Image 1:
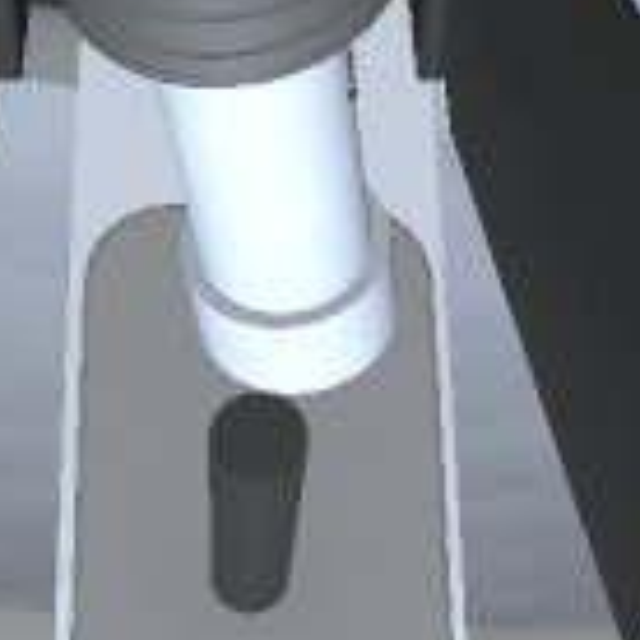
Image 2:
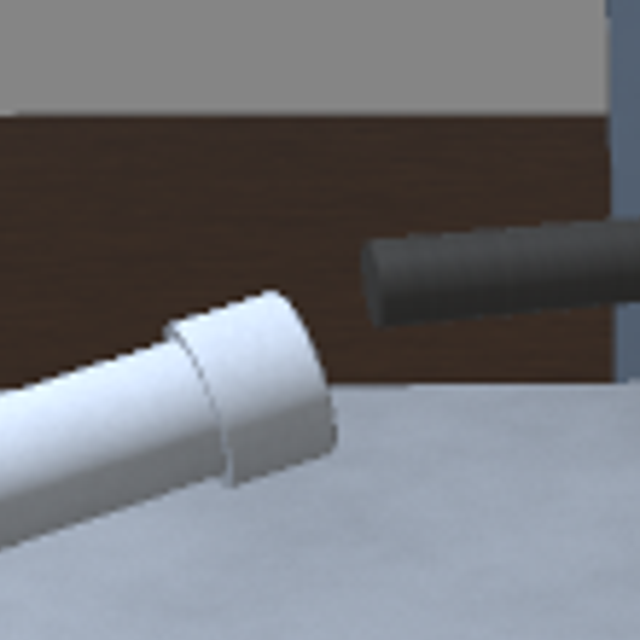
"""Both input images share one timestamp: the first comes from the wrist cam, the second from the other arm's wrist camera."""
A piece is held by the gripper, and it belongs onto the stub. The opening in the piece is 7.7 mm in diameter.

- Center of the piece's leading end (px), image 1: (297, 310)
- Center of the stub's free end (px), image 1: (259, 436)
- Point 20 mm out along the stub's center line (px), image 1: (264, 352)
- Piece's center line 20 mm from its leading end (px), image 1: (270, 162)
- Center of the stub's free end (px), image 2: (371, 284)
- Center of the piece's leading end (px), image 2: (304, 373)
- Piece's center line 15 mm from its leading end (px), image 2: (146, 425)
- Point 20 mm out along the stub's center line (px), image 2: (143, 306)
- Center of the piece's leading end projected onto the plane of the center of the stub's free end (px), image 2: (371, 366)
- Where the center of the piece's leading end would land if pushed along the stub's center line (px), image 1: (295, 337)
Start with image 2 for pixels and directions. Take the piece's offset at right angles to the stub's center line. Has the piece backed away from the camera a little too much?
Yes
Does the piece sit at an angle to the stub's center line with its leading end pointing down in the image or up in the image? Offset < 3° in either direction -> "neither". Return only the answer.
Up
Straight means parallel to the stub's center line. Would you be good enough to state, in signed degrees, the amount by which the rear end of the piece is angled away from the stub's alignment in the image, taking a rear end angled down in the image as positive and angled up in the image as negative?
+12°
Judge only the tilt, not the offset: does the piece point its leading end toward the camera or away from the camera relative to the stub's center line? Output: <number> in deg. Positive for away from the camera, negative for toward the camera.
+4
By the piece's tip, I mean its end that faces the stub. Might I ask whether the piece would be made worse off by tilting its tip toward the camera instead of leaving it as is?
No
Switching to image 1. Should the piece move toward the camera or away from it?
toward
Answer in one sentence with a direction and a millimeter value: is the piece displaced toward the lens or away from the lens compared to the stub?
It is displaced 8.5 mm away from the lens.
